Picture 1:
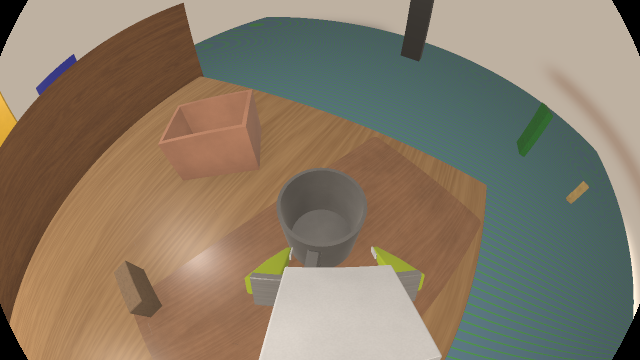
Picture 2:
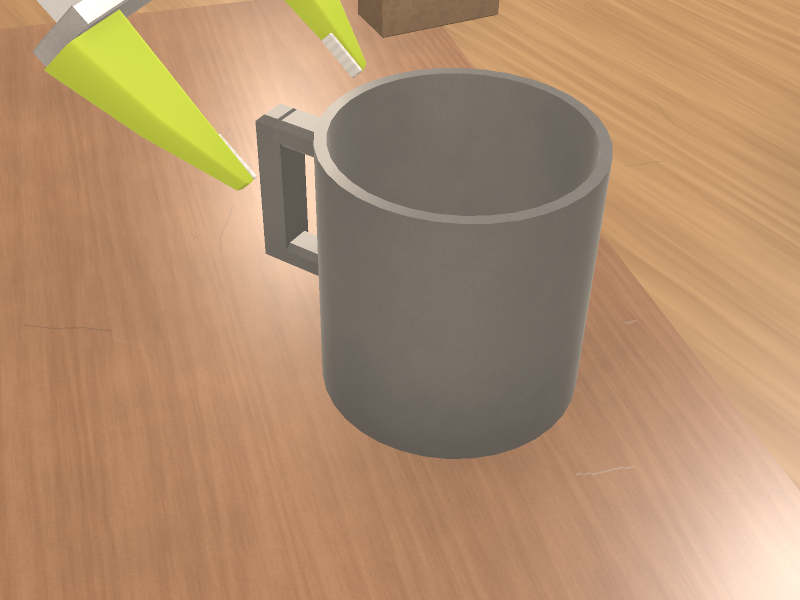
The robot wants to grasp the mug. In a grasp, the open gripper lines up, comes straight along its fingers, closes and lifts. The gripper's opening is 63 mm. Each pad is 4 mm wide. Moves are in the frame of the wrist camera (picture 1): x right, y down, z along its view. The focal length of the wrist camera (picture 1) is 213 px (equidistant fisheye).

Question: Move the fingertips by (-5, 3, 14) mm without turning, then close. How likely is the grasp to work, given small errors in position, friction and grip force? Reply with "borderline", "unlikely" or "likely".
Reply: borderline

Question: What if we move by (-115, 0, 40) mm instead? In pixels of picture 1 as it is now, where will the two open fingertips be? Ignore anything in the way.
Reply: (196, 230) and (247, 235)

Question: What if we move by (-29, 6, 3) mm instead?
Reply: (259, 253) and (335, 255)

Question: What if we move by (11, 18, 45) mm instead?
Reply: (310, 252) and (371, 251)
